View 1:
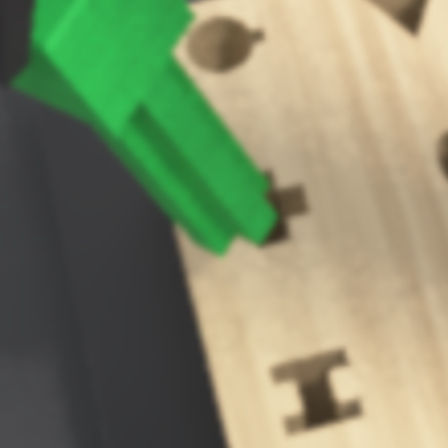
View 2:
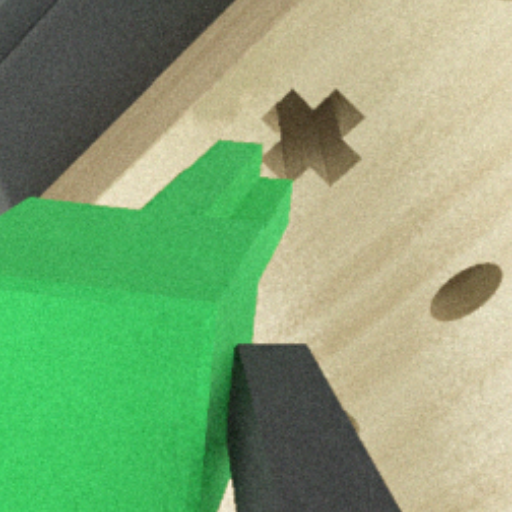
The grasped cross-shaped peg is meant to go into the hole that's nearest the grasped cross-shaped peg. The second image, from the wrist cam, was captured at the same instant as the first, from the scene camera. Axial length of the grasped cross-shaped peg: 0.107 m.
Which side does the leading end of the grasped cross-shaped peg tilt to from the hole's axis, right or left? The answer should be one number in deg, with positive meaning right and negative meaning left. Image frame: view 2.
8

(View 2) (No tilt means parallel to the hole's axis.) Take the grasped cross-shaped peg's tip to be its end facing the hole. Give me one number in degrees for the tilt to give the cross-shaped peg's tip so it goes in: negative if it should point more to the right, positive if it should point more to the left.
+8°

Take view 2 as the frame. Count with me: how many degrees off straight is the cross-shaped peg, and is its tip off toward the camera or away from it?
11 degrees, away from the camera.

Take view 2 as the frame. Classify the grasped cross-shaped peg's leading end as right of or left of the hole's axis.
left

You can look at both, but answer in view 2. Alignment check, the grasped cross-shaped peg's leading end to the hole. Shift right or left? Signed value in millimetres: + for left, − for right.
-15.1

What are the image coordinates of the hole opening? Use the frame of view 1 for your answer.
[265, 208]

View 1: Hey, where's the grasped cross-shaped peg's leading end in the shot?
[233, 215]

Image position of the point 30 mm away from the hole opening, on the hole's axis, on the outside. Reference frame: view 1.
[253, 140]

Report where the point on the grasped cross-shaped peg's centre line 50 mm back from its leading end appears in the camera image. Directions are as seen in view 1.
[150, 111]

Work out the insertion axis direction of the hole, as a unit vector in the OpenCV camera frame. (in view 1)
[0.02, 0.55, 0.83]

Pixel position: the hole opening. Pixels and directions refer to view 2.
[311, 138]

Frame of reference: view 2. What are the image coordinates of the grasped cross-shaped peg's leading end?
[236, 195]

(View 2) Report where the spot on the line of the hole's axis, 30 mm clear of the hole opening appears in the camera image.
[324, 196]

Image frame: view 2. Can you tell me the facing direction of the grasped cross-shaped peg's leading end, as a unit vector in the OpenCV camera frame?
[0.27, -0.31, 0.91]

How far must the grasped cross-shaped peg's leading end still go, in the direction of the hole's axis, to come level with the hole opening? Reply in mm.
21.8 mm

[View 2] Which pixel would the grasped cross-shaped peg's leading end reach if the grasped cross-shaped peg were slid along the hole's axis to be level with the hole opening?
[234, 154]

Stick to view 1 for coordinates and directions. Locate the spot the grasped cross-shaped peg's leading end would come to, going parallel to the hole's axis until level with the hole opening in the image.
[243, 262]
